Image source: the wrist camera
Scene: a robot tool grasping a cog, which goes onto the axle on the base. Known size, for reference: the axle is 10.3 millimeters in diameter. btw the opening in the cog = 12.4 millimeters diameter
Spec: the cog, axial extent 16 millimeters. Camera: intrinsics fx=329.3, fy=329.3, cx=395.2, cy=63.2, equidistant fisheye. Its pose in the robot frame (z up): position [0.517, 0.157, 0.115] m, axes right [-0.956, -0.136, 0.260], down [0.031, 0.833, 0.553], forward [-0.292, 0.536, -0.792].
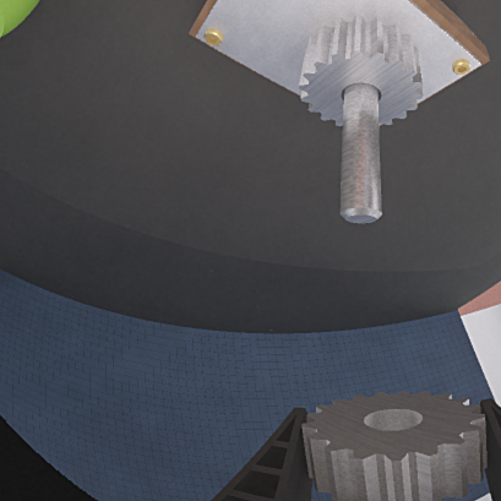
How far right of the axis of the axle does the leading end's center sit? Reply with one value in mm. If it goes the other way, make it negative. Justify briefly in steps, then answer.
Leading end at (393, 419), axle at (361, 219)
Gap along the axis ≈ 50.4 mm
Pushed straight on, it lands at (382, 219)
Its miss has a component of 21.0 px right
Scale that way ≈ 4.1 px/mm
Offset = 21.0 / 4.1 = 5.1 mm
=> +5.1
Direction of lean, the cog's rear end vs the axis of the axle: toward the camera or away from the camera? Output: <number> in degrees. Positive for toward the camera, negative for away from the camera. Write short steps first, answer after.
If it were straight, the cog would be seen about 108° from end-on
It's seen about 117° from end-on
Its rear end leans 117 - 108 = 9° away from the camera, so its leading end points toward the camera
=> -9
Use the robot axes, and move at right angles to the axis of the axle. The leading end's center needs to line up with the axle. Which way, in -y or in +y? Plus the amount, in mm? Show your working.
Move right ≈ -5.1 mm, along [-0.98, -0.09, 0.19]
Move away from the camera ≈ -0.6 mm, along [-0.14, 0.97, -0.21]
y: -5.1 × -0.09 + -0.6 × 0.97 = -0.1 mm
=> -y, 0.1 mm
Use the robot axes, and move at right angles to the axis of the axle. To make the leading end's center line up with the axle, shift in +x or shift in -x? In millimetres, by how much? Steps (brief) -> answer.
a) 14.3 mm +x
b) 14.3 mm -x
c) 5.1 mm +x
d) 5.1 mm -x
Move right ≈ -5.1 mm, along [-0.98, -0.09, 0.19]
Move away from the camera ≈ -0.6 mm, along [-0.14, 0.97, -0.21]
x: -5.1 × -0.98 + -0.6 × -0.14 = 5.1 mm
=> c
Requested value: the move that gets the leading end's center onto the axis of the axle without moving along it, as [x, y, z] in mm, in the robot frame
[5.1, 0.0, -0.9]
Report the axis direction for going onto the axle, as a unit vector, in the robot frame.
[-0.17, -0.23, -0.96]
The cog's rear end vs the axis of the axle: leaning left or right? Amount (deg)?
Right, 1 degree
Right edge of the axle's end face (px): (376, 219)
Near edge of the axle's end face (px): (360, 214)
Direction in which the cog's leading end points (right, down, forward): [-0.06, -0.82, 0.57]
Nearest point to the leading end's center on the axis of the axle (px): (369, 420)
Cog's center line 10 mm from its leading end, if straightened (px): (396, 454)
